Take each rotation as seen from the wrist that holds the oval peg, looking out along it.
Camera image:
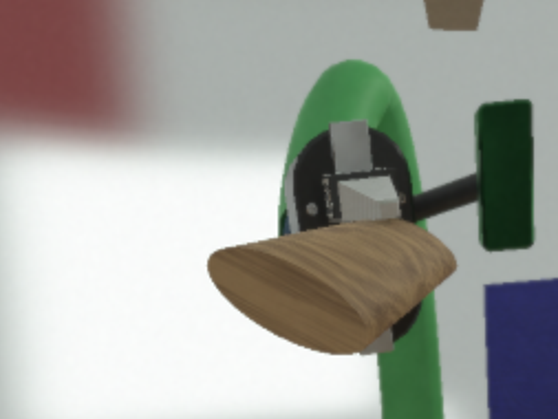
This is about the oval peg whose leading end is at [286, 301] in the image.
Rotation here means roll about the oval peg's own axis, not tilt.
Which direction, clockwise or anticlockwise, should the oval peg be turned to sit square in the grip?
clockwise
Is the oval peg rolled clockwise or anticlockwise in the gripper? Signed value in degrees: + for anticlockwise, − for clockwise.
31
